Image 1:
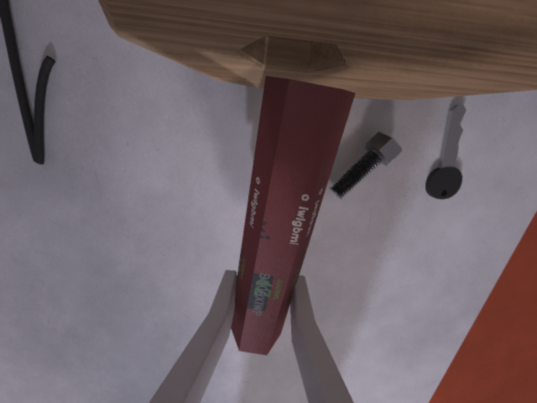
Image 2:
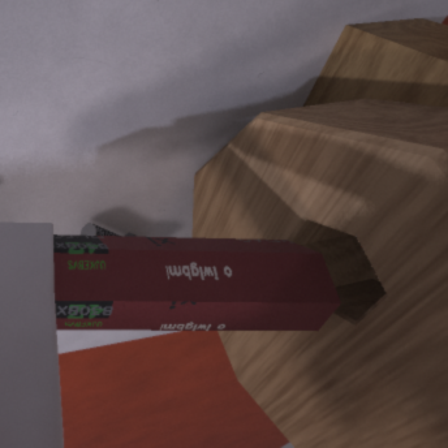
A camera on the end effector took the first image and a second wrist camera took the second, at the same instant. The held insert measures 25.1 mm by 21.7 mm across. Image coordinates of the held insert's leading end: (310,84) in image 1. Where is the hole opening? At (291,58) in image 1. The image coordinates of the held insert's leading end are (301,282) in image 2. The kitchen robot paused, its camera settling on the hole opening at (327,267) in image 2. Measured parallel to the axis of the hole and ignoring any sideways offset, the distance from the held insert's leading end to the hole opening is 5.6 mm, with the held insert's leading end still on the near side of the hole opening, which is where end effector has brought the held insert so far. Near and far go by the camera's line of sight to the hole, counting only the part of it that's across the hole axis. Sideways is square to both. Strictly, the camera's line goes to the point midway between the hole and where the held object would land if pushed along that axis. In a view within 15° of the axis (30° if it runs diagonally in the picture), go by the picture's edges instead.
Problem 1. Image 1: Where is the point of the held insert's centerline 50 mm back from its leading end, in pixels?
(277,233)
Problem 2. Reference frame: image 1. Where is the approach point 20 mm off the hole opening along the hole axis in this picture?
(284,137)
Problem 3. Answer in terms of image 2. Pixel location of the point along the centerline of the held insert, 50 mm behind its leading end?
(136,280)
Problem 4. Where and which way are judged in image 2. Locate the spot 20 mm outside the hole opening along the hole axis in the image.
(267,281)
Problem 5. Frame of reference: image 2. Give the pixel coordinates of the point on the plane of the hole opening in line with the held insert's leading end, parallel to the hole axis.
(317,279)
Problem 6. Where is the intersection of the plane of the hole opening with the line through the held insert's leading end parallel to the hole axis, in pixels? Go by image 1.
(313,61)
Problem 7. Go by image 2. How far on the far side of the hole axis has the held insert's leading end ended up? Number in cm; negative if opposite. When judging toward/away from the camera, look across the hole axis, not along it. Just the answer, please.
0.55
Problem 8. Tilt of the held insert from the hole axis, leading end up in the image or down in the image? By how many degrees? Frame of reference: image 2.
down, 11.2 degrees
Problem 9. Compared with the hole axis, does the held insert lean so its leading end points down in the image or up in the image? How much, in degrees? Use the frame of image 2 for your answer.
down, 11.2 degrees
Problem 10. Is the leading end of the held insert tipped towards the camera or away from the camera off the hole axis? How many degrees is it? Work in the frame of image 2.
towards, 0.1 degrees
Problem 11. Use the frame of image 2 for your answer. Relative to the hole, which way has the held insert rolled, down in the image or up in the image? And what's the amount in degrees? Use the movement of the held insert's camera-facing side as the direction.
up, 5.3 degrees
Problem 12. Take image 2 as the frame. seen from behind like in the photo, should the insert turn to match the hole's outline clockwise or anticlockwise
clockwise
